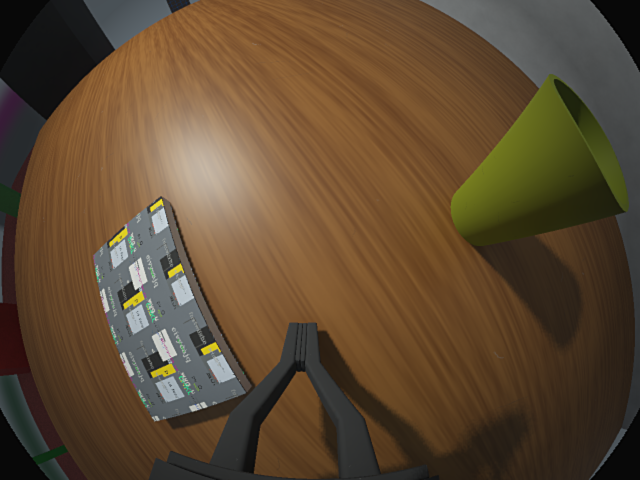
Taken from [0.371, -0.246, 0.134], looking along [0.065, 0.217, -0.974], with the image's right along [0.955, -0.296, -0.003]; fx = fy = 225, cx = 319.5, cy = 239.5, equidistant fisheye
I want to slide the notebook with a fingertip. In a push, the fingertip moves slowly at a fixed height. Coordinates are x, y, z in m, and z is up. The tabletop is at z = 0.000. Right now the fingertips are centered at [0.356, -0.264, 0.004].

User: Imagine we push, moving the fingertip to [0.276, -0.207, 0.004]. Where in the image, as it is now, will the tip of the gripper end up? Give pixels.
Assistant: [169, 270]

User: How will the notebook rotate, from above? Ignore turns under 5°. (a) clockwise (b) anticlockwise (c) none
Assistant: b

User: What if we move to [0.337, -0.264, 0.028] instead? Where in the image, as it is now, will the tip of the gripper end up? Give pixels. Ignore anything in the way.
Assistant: [263, 346]
